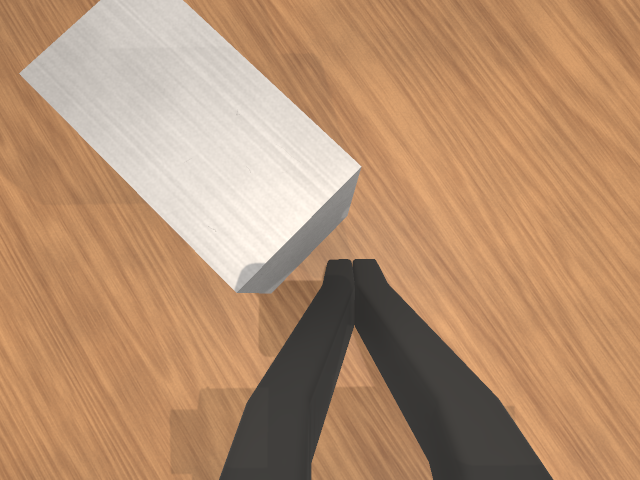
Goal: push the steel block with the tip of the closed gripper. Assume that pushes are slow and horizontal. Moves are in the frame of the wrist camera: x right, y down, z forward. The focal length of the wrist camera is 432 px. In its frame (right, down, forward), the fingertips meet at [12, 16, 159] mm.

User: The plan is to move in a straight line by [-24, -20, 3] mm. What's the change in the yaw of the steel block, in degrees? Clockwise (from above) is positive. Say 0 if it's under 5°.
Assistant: 0

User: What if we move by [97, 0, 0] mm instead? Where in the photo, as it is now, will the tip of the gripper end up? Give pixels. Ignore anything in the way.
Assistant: [615, 282]

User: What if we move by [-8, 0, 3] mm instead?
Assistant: [330, 281]

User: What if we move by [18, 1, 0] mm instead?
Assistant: [400, 284]

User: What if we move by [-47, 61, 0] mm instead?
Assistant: [225, 448]
